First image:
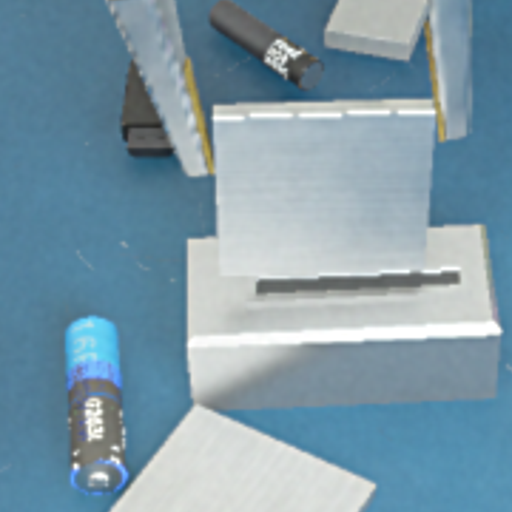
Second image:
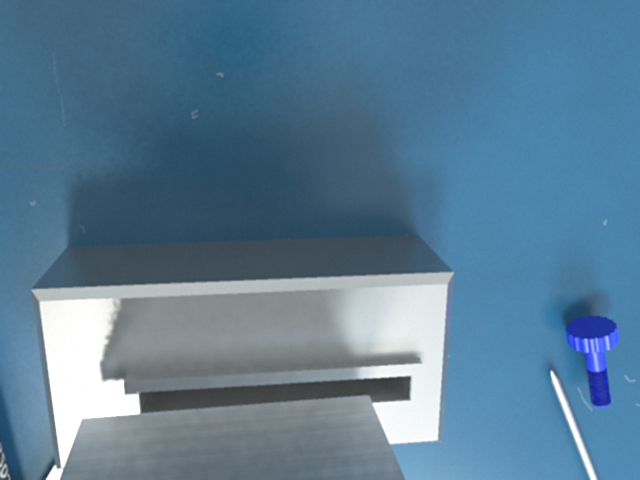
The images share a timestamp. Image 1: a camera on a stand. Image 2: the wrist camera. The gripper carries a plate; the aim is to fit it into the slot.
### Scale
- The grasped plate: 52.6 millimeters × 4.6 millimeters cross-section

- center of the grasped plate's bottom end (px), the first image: (321, 267)
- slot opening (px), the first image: (358, 281)
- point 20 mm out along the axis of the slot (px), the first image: (357, 227)
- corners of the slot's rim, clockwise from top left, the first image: (255, 278), (459, 269), (461, 283), (256, 293)
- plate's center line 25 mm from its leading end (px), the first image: (322, 198)
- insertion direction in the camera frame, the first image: [0.06, 0.66, 0.75]
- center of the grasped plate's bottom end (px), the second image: (230, 416)
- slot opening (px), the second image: (278, 396)
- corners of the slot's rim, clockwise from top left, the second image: (138, 393), (411, 376), (410, 399), (140, 417)
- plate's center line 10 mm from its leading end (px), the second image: (231, 448)
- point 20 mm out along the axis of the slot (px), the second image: (286, 459)
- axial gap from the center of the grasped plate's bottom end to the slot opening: 5.9 mm
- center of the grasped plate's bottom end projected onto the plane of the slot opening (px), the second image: (230, 399)
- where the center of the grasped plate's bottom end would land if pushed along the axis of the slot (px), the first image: (322, 283)
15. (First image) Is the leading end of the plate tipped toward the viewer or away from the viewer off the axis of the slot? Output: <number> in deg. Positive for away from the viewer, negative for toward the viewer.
0
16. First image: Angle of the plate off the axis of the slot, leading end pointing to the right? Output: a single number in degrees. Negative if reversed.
-2
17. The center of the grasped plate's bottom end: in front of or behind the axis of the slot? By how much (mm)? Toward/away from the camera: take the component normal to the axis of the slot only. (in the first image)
0.4 mm in front
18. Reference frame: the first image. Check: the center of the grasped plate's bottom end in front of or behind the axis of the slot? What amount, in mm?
0.4 mm in front
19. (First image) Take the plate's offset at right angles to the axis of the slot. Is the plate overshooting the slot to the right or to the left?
left
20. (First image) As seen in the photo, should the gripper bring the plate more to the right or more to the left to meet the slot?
It should bring it more to the right.
